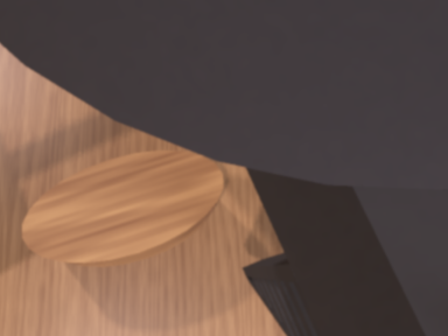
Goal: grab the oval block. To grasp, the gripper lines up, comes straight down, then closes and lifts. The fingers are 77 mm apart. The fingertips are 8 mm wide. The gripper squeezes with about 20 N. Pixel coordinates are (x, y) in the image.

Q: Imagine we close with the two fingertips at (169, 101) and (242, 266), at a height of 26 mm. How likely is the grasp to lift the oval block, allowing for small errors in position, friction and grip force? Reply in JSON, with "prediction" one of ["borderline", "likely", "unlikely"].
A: {"prediction": "borderline"}
